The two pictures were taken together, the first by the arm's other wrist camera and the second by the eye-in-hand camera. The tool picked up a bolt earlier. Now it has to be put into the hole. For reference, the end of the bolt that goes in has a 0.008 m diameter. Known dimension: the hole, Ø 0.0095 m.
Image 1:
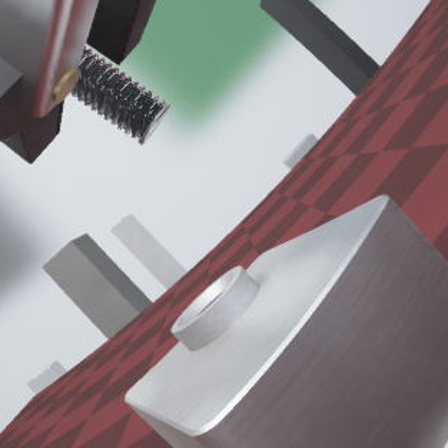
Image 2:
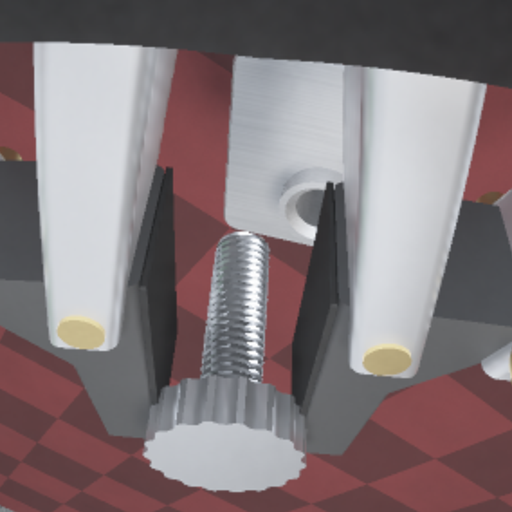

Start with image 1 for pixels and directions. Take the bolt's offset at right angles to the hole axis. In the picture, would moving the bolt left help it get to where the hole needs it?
Yes
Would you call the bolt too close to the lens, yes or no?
Yes
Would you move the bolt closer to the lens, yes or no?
No
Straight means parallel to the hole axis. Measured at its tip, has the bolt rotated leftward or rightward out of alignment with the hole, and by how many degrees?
Rightward, 9.7°
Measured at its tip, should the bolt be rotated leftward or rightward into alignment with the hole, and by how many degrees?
Leftward, 9.7°
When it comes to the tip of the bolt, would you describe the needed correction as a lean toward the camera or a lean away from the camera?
Toward
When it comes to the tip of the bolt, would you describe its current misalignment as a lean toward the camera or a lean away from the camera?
Away
